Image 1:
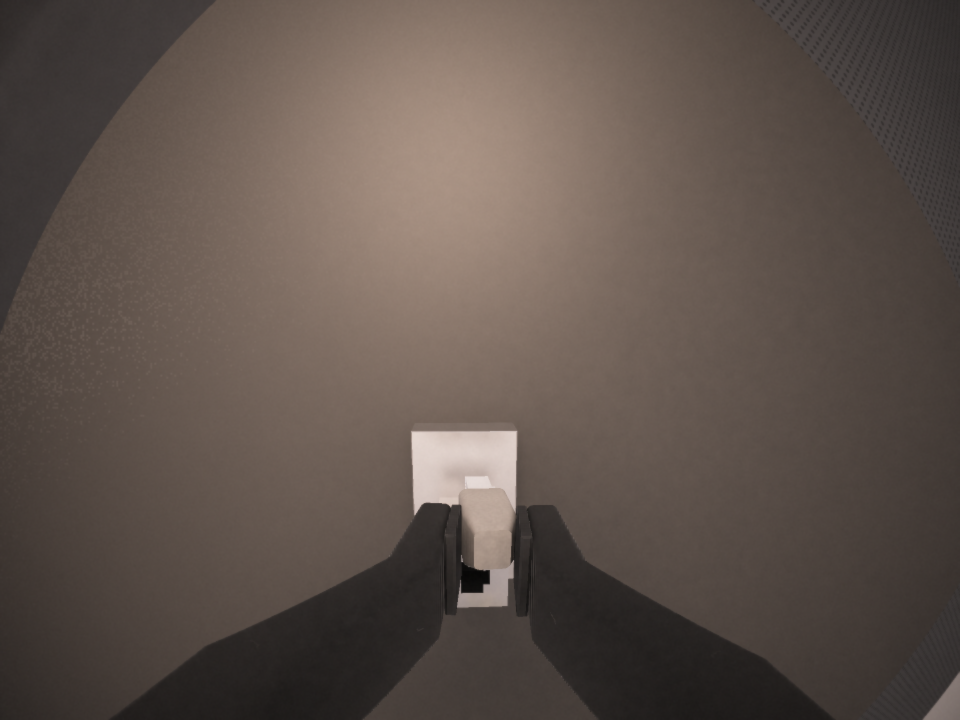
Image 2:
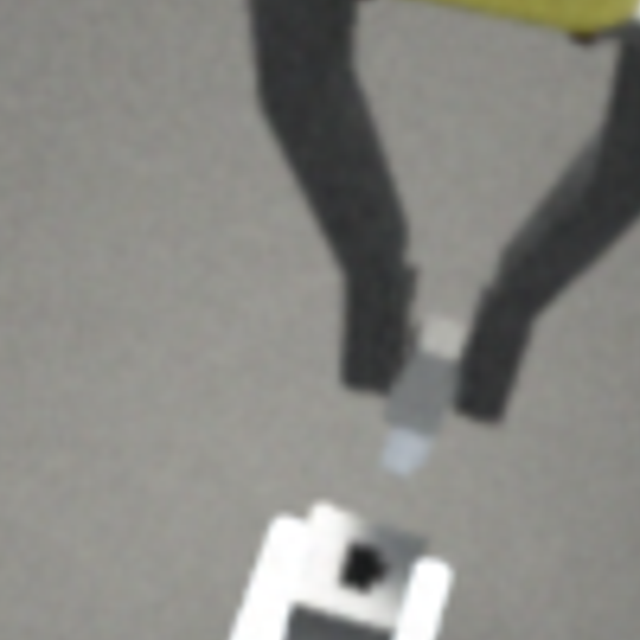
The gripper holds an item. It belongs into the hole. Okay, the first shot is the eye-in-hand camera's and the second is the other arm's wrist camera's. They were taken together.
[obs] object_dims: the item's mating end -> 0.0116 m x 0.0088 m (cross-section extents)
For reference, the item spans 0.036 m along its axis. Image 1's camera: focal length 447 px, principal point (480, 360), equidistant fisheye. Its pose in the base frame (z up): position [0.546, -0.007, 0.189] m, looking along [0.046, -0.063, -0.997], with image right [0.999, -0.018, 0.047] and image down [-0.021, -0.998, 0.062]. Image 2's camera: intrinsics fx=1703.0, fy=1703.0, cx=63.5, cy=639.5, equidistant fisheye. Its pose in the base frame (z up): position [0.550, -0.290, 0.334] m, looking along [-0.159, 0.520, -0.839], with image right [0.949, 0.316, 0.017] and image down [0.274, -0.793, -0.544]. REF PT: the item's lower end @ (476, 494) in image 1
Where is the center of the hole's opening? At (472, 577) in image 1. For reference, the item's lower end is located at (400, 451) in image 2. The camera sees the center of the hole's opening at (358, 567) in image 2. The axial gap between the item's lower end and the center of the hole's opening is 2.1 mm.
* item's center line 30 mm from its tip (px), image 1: (489, 538)
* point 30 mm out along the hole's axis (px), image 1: (475, 633)
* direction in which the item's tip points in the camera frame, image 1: [-0.11, -0.06, 0.99]
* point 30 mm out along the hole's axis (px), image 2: (384, 473)
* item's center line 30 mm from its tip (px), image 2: (435, 358)
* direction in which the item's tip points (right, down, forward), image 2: [-0.08, 0.53, 0.85]
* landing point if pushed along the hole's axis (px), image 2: (398, 458)
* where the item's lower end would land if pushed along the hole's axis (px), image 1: (475, 492)
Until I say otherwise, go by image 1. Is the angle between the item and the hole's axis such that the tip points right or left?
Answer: left
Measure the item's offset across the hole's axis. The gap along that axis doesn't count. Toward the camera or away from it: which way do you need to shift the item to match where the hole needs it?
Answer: Away
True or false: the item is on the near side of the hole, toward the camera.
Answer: True
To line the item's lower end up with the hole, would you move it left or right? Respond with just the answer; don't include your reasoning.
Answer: left
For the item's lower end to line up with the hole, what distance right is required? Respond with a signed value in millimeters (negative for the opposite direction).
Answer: -3
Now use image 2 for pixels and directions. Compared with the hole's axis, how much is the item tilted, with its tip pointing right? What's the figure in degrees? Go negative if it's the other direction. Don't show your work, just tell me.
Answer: -3.6
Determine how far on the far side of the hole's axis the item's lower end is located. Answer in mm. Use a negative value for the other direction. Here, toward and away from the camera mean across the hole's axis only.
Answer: 31
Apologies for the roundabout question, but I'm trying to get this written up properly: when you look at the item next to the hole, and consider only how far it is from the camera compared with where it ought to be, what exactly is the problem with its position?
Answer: It's too far from the camera
